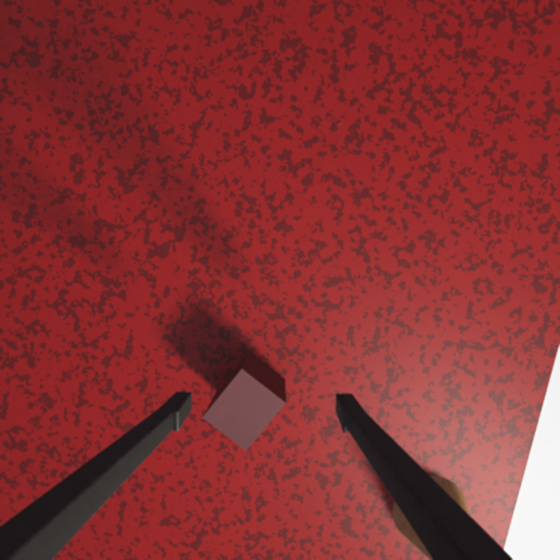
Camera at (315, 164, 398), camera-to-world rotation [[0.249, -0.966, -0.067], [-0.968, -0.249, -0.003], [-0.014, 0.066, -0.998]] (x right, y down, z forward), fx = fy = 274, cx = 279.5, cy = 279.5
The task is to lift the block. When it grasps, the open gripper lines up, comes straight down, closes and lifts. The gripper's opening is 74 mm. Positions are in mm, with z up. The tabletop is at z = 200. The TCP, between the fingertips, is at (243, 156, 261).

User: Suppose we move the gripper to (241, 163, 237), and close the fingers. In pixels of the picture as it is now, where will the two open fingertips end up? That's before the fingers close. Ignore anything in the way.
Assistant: (194, 380) and (316, 382)

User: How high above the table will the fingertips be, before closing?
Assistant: 37 mm

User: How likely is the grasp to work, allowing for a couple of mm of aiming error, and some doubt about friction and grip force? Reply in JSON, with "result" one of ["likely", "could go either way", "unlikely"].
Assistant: {"result": "unlikely"}

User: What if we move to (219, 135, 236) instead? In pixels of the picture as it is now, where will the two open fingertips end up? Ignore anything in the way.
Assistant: (230, 424) and (351, 425)

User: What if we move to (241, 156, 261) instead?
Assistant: (191, 403) and (334, 405)

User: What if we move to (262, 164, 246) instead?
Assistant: (196, 351) and (326, 352)

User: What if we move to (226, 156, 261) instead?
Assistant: (184, 430) and (327, 432)

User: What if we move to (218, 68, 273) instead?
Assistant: (349, 505) and (504, 507)

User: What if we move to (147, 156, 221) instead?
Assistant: (180, 501) and (287, 502)

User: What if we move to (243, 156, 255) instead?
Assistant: (196, 394) and (333, 395)
